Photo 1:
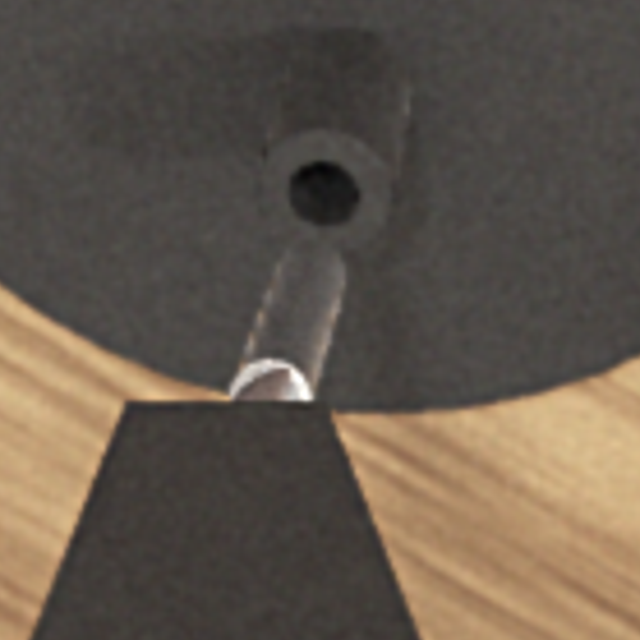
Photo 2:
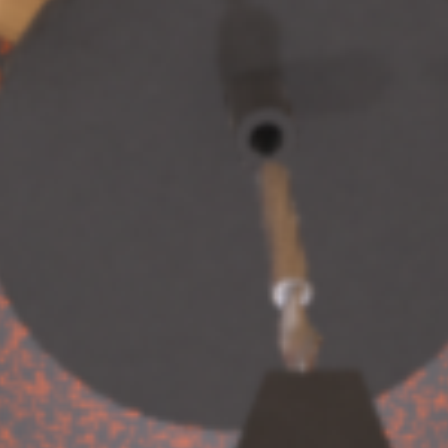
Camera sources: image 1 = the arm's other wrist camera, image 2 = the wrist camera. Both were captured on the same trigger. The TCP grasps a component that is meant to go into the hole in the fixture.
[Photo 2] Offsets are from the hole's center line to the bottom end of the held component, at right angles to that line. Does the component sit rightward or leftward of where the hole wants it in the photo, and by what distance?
Leftward, 0.7 mm
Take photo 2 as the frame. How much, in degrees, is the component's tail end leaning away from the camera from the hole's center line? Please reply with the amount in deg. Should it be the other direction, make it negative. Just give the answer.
11
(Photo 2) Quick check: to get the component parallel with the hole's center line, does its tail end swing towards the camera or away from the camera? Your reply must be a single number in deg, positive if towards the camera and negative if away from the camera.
11
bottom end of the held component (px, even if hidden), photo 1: x=311, y=273
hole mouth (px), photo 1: x=322, y=195
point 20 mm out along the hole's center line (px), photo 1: x=293, y=323
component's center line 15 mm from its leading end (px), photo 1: x=291, y=336
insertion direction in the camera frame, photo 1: [0.13, -0.27, 0.95]
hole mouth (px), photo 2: x=266, y=139
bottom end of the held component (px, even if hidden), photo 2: x=272, y=174
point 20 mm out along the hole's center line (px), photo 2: x=280, y=188
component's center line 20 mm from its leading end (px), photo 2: x=285, y=256
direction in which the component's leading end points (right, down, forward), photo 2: [-0.12, -0.46, 0.88]
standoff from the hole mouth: 13.5 mm
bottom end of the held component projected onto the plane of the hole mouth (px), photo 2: x=263, y=142
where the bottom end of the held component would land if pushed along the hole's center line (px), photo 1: x=330, y=190
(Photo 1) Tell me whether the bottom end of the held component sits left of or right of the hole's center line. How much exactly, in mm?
0.5 mm right
